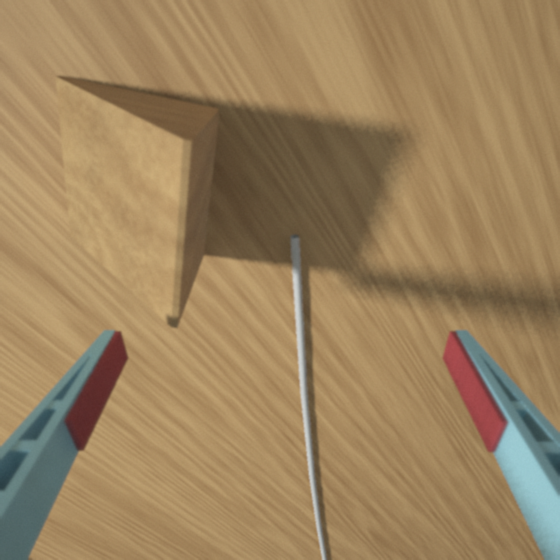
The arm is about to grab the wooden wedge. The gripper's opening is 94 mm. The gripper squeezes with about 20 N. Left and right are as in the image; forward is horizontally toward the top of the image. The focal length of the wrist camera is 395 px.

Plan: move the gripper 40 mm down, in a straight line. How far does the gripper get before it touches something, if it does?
About 19 mm
